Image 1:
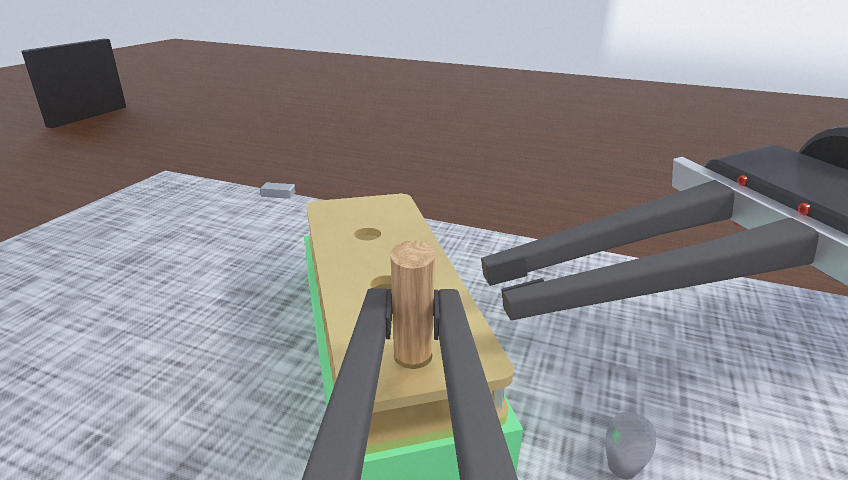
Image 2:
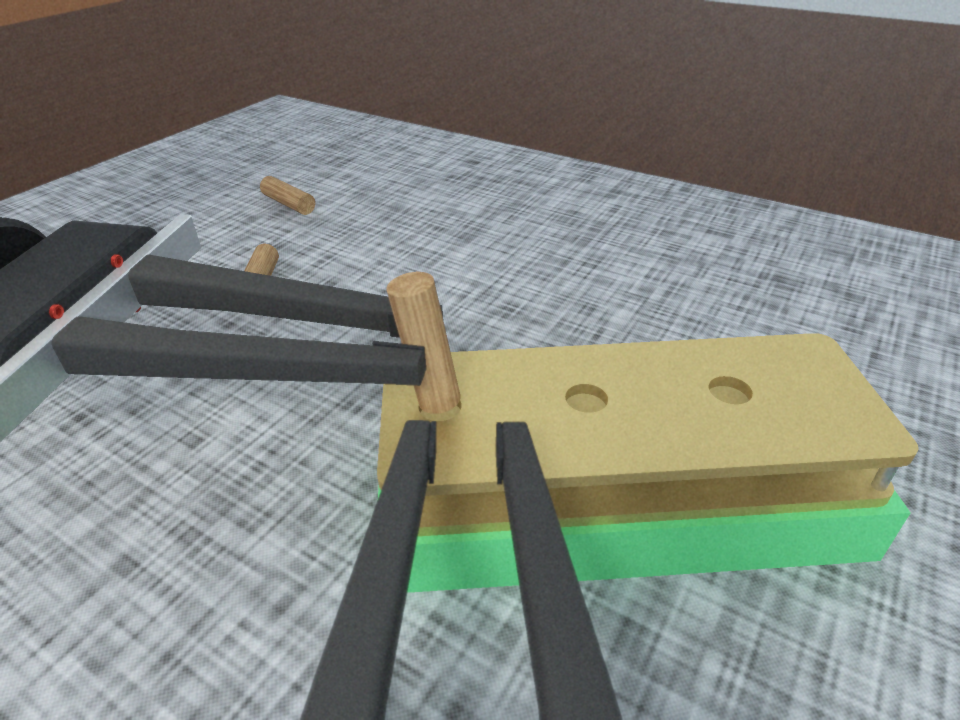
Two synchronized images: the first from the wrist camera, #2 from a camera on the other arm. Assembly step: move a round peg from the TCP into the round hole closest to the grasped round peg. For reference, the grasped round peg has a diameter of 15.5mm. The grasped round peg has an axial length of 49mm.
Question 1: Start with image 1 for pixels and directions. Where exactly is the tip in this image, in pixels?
[412, 349]
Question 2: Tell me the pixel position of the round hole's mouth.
[413, 355]
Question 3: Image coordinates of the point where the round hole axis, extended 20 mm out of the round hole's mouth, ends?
[413, 315]
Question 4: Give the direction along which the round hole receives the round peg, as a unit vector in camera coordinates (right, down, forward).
[-0.02, 0.88, 0.48]
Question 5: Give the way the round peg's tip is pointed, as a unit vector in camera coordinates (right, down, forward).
[-0.01, 0.80, 0.60]
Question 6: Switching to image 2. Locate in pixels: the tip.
[439, 399]
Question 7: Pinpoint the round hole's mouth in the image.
[440, 406]
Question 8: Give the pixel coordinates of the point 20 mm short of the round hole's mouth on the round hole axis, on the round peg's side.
[437, 363]
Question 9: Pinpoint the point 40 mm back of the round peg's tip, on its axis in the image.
[416, 307]
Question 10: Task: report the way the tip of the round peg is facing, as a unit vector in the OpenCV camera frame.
[0.16, 0.79, 0.59]
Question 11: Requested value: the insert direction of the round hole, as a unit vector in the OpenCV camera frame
[0.01, 0.78, 0.63]
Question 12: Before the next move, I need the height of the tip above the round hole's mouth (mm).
3.3 mm
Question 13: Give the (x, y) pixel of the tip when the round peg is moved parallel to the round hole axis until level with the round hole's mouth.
[440, 405]
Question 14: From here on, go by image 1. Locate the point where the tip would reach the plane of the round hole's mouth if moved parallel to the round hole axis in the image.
[412, 355]
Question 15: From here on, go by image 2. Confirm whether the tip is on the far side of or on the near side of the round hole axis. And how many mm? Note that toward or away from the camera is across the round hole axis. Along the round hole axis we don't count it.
far side, 0.1 mm
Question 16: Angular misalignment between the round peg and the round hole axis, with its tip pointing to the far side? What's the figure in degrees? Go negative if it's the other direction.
-3
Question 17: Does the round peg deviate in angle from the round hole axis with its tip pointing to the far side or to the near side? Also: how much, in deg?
near side, 3°
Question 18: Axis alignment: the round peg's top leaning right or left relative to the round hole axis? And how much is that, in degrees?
left, 8°
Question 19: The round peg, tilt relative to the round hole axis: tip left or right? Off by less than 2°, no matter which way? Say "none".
right
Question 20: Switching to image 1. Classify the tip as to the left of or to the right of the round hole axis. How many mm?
left, 0.1 mm
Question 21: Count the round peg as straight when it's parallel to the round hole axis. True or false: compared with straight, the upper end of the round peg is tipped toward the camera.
True
